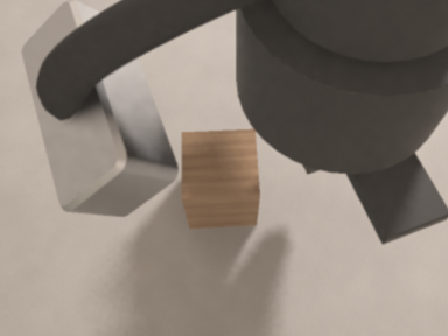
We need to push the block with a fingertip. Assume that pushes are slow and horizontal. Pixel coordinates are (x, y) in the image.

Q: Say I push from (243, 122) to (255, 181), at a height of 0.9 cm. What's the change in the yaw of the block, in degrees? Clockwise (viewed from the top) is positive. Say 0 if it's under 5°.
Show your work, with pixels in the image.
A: In the image, it goes mostly down.
The center of mass is at (220, 181). Projected to the push's height, it's at (221, 189).
The push's line passes right of the center of mass.
Pushing down, right of the center of mass, turns it clockwise.
Answer: 47
